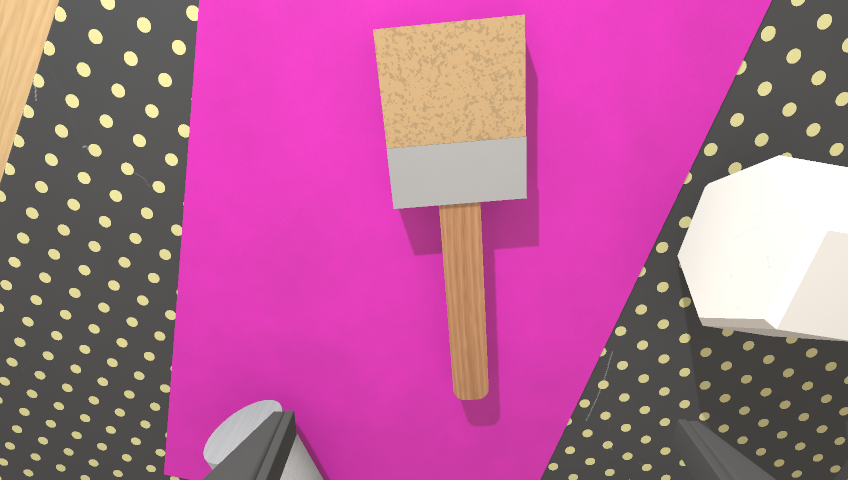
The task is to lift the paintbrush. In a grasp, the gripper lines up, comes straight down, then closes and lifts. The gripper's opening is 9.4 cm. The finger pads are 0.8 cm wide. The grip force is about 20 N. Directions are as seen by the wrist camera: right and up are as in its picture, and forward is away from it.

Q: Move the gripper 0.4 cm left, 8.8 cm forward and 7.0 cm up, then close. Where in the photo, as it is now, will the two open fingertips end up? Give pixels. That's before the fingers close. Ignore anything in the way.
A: (344, 185) and (554, 189)

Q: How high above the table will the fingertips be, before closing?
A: 0.4 cm

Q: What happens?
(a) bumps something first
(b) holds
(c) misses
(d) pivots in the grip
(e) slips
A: b

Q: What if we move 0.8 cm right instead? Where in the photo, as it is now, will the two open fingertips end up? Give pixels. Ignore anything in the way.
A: (326, 421) and (703, 430)
